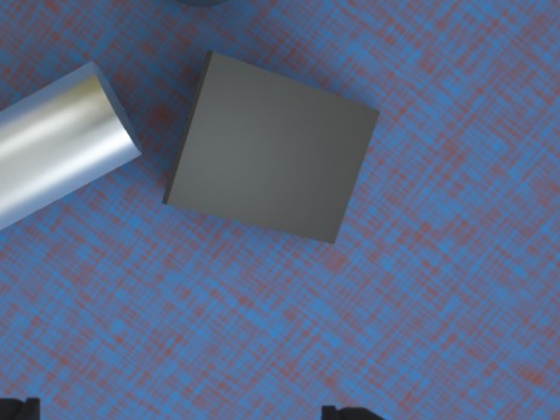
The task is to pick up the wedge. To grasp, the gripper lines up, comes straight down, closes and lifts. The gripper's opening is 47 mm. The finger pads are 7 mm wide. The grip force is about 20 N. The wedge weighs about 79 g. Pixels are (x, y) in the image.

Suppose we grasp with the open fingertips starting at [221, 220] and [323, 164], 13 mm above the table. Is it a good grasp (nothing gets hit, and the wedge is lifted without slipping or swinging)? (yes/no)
no
